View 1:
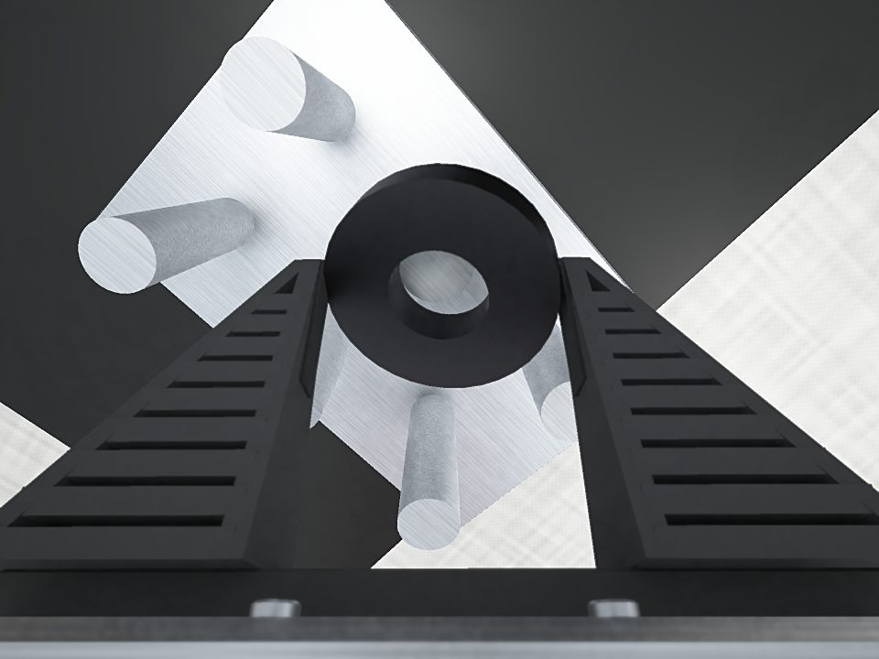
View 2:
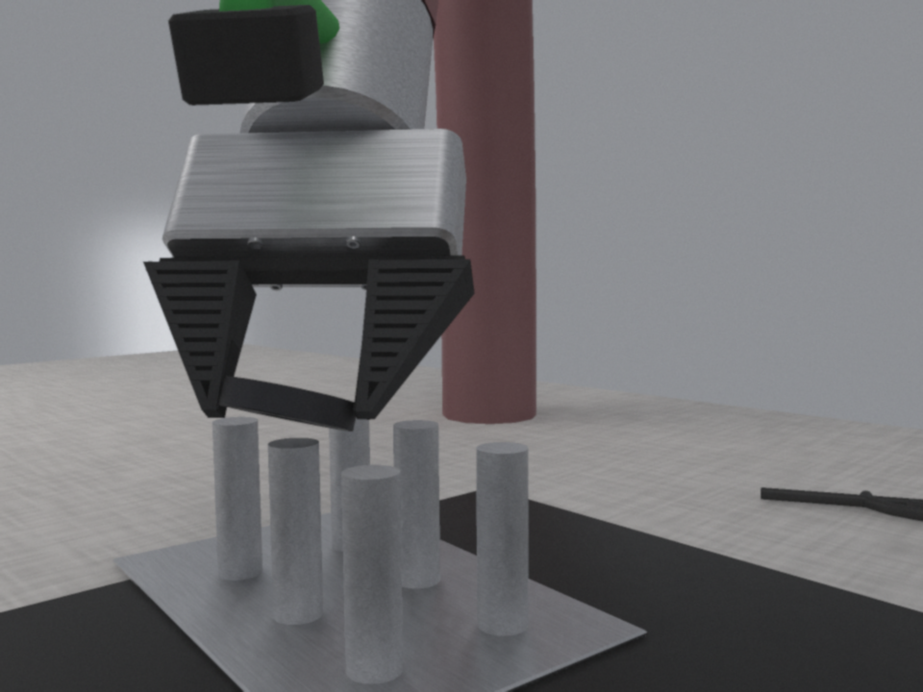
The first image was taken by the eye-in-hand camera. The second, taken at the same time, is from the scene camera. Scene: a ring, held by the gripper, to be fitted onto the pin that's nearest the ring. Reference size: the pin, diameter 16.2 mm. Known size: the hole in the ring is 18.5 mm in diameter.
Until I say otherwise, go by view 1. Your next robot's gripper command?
Swing the ring's tail end 10 degrees right and 16 degrees toward the top of the picture, pivoting on its leading end. Move the ring 0.0020 m left. Then guide it straight on.
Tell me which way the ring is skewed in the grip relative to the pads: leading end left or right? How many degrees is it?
Right, 10 degrees
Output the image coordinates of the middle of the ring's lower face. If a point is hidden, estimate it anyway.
(445, 274)
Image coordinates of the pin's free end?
(435, 265)
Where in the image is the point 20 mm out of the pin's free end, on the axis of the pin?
(434, 289)
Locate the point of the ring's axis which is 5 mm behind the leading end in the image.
(441, 286)
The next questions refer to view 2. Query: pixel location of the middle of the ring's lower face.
(286, 418)
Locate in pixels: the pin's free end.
(293, 442)
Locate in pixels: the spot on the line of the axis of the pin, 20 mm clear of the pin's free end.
(291, 381)
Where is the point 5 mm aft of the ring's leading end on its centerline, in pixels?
(290, 403)
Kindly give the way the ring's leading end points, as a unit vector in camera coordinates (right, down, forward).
[-0.19, 0.97, -0.15]
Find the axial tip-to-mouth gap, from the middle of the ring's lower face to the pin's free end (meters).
0.0079 m
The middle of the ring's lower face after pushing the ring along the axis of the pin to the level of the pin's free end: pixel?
(287, 442)
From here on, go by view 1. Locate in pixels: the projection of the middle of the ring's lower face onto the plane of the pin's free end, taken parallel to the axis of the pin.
(445, 266)
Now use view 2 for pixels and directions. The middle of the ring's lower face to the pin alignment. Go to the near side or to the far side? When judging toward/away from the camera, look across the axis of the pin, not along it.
Near side
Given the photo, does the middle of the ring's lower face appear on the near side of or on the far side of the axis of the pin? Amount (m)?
Far side, 0.0007 m
